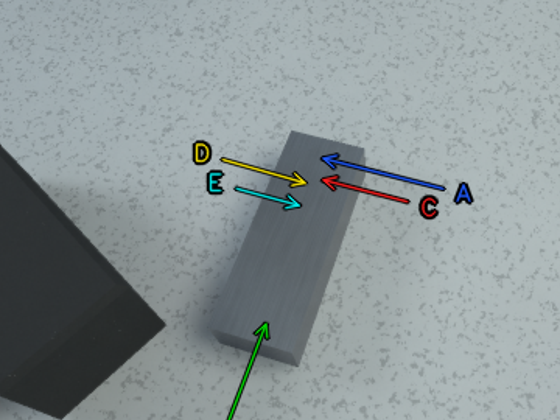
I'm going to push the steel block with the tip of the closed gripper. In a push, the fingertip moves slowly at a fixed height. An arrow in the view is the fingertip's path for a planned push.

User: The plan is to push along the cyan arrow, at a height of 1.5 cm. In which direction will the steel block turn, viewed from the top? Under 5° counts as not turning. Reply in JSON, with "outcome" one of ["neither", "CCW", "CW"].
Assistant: {"outcome": "CW"}
